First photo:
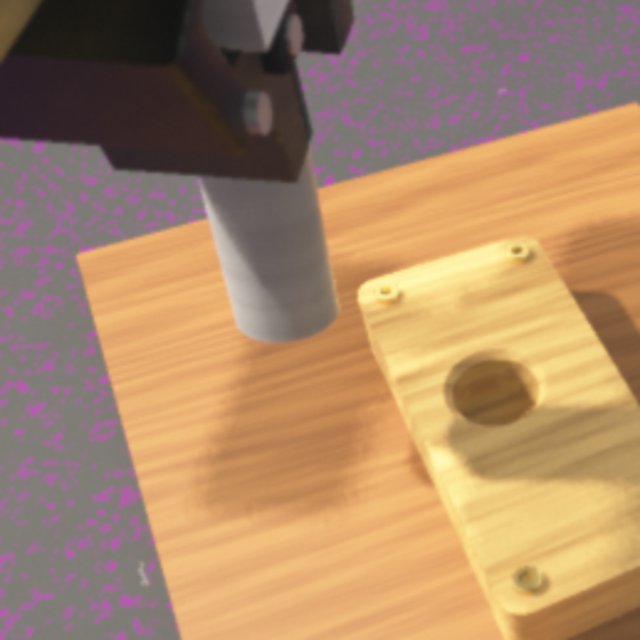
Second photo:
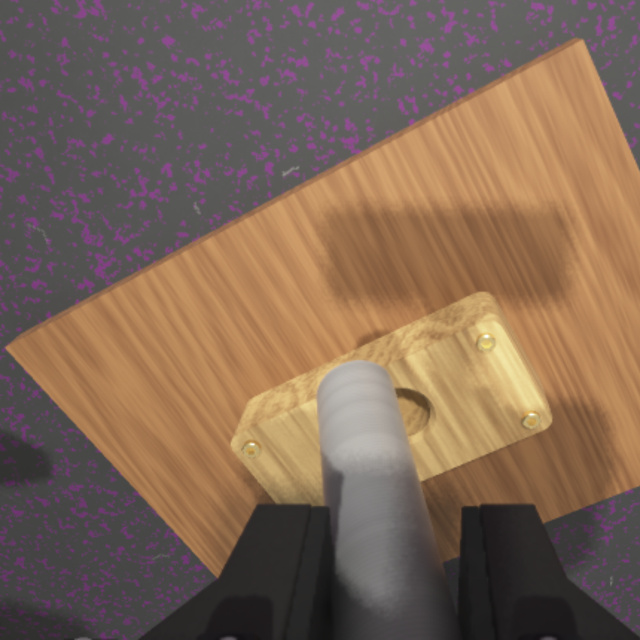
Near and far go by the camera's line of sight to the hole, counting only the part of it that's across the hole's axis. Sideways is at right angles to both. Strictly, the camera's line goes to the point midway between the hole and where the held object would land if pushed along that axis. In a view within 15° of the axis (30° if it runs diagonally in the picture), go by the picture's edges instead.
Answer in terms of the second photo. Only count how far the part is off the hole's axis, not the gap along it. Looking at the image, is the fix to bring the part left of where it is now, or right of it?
The fix is to bring it right.
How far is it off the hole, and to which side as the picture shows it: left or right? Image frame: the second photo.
11 mm to the left
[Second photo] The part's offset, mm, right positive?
-11 mm
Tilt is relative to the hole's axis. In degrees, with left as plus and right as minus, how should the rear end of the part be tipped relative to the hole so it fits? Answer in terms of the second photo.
+12°
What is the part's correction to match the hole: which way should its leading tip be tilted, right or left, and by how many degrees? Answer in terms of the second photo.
Right, 12 degrees
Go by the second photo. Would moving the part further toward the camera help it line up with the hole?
No
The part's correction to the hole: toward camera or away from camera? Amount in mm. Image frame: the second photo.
Away from camera, 29 mm.
